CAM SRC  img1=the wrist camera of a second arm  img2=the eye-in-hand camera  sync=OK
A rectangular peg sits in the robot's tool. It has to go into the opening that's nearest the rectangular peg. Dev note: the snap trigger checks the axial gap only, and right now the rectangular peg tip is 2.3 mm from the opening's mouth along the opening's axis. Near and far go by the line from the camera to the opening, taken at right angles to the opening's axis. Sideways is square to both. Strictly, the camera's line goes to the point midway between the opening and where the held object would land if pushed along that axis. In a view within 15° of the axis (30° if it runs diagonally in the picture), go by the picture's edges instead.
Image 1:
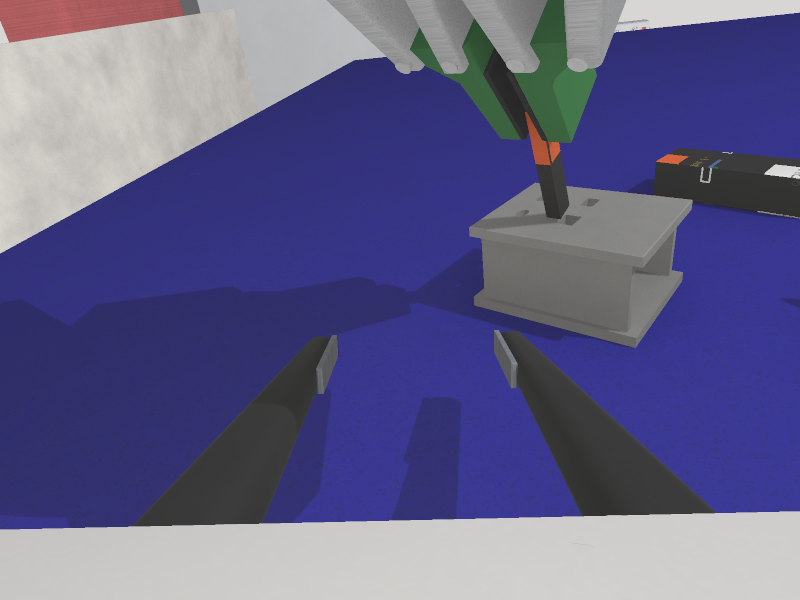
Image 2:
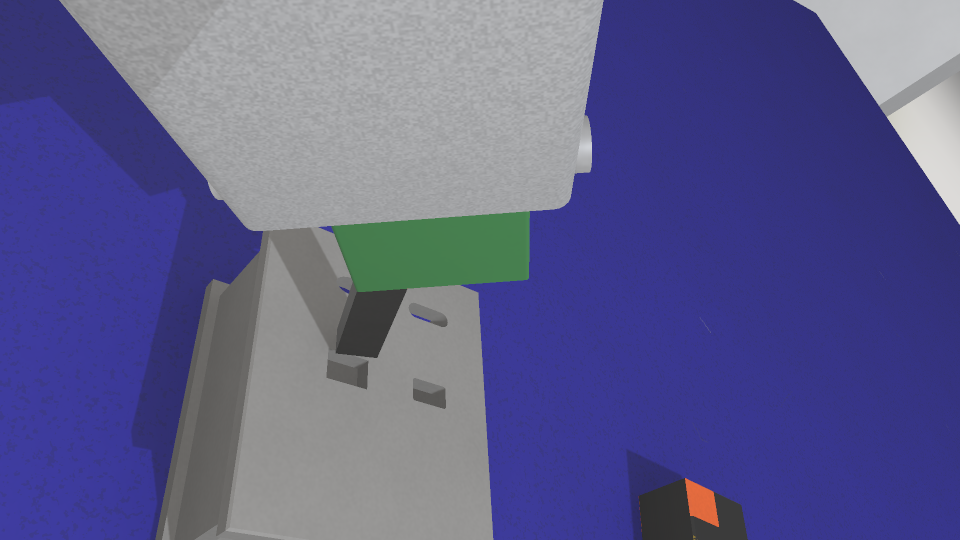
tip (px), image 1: [558, 211]
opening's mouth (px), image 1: [568, 220]
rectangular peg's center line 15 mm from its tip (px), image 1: [551, 175]
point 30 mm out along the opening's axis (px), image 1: [570, 129]
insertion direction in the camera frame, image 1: [0.12, 0.87, 0.48]
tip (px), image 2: [356, 344]
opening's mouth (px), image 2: [347, 368]
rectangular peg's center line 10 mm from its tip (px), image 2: [368, 314]
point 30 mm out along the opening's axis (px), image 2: [451, 288]
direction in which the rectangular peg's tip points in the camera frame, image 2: [-0.32, 0.57, 0.76]
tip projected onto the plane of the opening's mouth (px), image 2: [349, 349]
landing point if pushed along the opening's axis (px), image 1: [558, 218]

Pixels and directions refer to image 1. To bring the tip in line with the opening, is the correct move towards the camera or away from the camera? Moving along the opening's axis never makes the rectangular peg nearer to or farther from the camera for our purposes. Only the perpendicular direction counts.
towards

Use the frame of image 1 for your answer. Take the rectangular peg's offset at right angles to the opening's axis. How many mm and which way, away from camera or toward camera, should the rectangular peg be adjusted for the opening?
1.8 mm toward the camera.

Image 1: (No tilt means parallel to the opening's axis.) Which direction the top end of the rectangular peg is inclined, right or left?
It is inclined to the left.

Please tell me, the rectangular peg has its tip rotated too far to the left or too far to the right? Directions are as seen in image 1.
Too far to the right.

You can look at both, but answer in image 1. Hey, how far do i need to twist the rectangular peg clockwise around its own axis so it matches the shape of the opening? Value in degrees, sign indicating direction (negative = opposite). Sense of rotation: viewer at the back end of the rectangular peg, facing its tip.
0

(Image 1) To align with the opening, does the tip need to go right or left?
right

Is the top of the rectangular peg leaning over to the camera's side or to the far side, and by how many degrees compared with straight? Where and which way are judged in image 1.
To the camera's side, 19 degrees.

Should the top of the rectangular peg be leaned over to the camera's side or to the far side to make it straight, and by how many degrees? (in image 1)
To the far side, 19 degrees.
